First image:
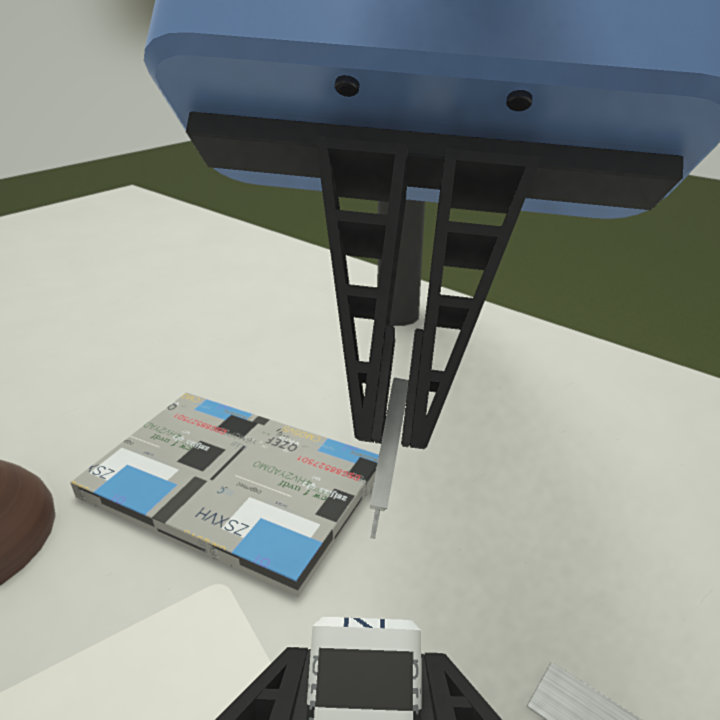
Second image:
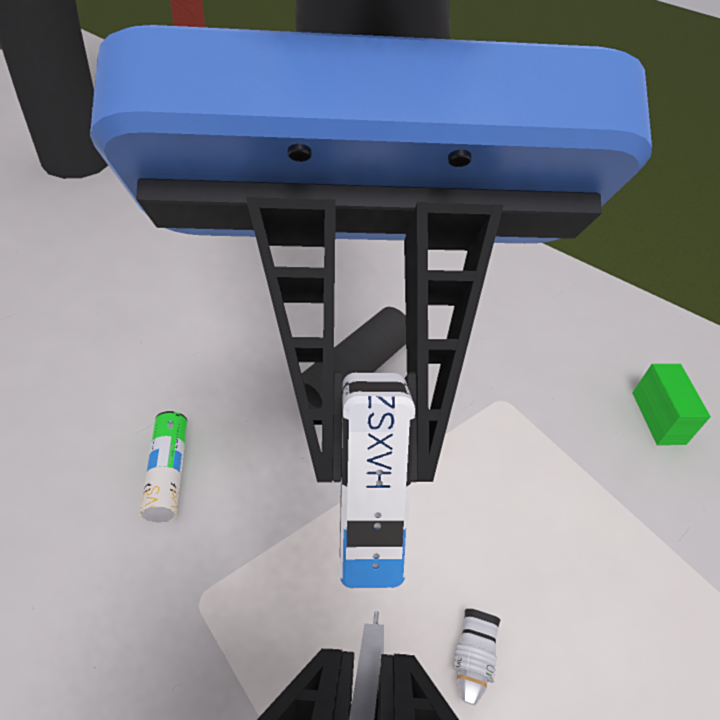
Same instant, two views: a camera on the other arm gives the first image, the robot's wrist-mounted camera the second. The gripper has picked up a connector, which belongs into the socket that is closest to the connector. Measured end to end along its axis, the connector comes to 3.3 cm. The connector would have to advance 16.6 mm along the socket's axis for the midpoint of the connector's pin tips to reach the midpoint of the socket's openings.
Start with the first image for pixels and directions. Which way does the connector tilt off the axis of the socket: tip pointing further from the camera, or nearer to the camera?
Further

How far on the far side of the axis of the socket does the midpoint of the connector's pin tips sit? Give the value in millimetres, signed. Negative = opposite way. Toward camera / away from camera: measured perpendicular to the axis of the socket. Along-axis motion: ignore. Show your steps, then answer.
The first image: tip at (372, 538), socket at (364, 628)
The second image: tip at (376, 619), socket at (376, 561)
Let g be the gap along the axis, d the offset away from the first image's camera, and s the offset to the right in the first image
s ≈ 1.0 mm
In the first image it looks 16.6 mm out along the axis: 1.0 g - 0.03 d = 16.6
In the second image it looks 10.4 mm out along the axis: 0.59 g + 0.8 d - 0.11 s = 10.4
Solving: g = 16.6 mm, d = 0.9 mm
=> 0.9

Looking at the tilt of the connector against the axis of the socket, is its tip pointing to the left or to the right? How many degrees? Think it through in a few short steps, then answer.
Tip at (372, 538)
30 mm back along its center line: (398, 397)
If it were straight, that would be at (377, 400)
The difference has a component of 20.5 px to the right
At about 4.52 px/mm, that's 20.5 / 4.52 = 4.5 mm
Its rear end leans asin(4.5 / 30) = 9° that way, so its tip points to the left
=> Left, 9°

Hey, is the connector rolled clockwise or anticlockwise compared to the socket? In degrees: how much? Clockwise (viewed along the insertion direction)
Anticlockwise, 2°
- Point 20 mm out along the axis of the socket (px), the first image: (368, 520)
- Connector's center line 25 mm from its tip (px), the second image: (364, 718)
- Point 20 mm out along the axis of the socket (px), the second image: (383, 628)
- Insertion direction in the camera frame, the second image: [-0.06, -0.29, 0.95]
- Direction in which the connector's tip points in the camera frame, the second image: [0.09, -0.16, 0.98]
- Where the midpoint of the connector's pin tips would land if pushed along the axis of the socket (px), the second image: (371, 564)
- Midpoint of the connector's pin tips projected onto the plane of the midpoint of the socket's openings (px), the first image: (369, 628)

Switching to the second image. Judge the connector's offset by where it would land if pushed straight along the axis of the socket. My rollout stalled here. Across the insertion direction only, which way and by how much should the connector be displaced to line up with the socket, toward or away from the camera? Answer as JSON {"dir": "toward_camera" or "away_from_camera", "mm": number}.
{"dir": "toward_camera", "mm": 0.7}

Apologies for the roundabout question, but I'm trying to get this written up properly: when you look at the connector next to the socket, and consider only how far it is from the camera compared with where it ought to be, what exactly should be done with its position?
Move it closer to the camera
